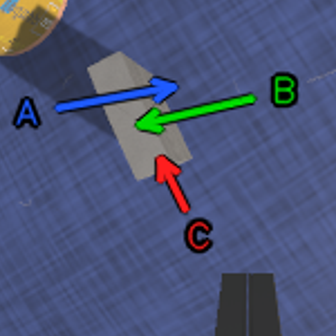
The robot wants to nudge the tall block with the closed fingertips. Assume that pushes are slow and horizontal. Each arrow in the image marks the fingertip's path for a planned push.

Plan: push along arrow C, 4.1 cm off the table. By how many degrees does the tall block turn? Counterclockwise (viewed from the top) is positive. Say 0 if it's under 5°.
0
